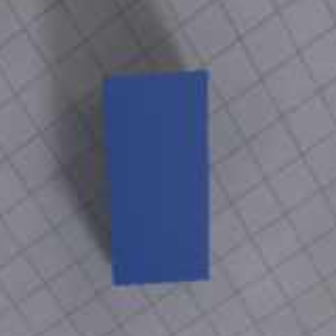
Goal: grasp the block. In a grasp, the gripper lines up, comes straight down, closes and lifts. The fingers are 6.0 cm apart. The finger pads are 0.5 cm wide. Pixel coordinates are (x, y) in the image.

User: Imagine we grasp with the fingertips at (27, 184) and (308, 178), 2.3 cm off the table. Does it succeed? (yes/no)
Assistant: yes
